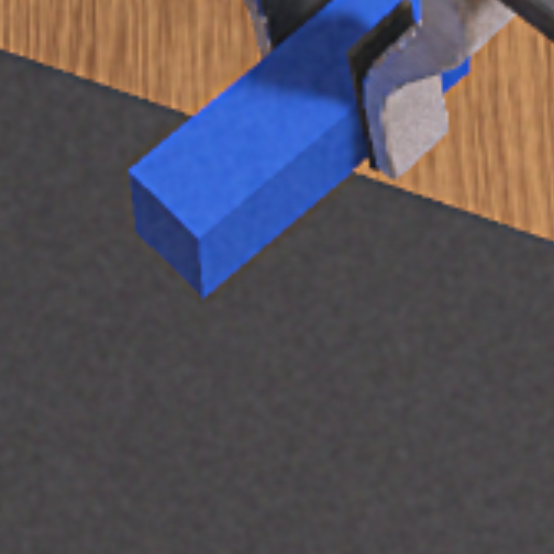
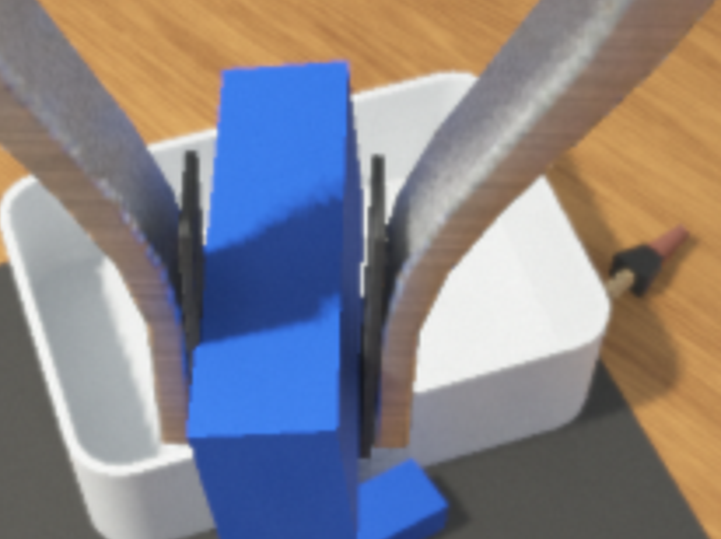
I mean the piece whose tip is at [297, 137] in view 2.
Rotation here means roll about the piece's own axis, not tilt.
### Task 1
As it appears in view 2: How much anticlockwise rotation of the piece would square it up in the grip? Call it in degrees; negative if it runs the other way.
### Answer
-7.8

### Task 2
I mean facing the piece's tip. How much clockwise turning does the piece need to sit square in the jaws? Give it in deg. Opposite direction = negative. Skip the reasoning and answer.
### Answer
-7.8
